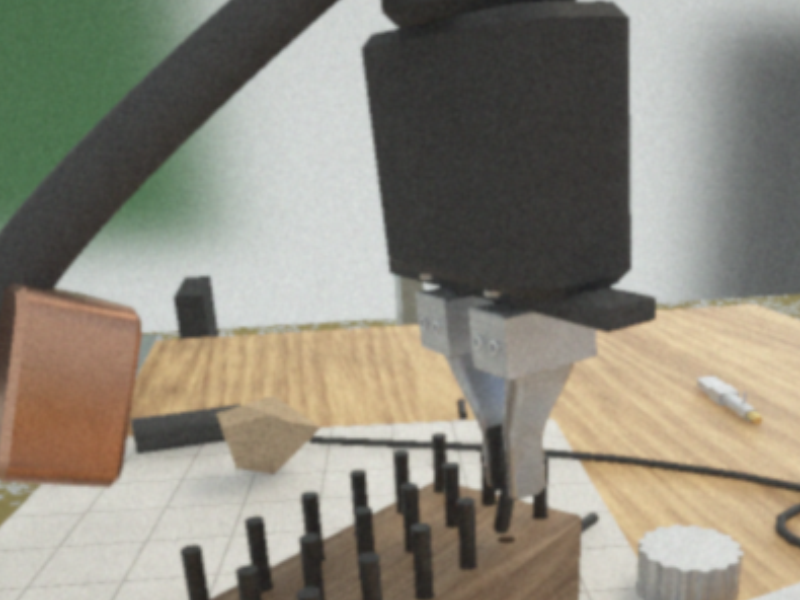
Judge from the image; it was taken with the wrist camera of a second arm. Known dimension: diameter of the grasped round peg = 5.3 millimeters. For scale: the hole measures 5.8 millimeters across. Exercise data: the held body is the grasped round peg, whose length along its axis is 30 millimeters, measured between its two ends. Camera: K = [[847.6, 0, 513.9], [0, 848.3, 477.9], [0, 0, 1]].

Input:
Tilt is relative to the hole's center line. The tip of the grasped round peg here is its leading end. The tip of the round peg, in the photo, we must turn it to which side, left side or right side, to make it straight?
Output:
right
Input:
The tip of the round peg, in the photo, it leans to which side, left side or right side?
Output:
left
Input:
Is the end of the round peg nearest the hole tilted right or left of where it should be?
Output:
left
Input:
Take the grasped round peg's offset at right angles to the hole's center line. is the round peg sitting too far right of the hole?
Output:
no
